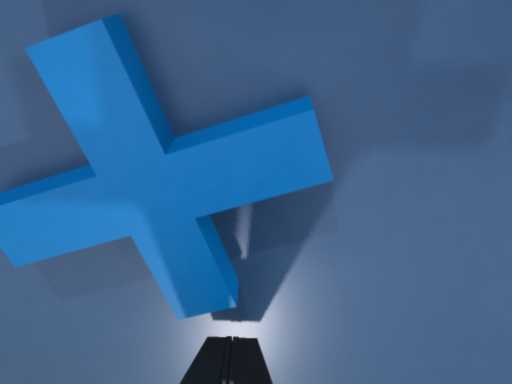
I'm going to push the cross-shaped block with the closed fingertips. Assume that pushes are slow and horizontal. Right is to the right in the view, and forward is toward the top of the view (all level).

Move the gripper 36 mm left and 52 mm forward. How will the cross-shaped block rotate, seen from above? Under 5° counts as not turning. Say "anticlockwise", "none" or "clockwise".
clockwise

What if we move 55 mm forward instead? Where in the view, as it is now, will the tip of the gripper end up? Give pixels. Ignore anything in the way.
(227, 206)
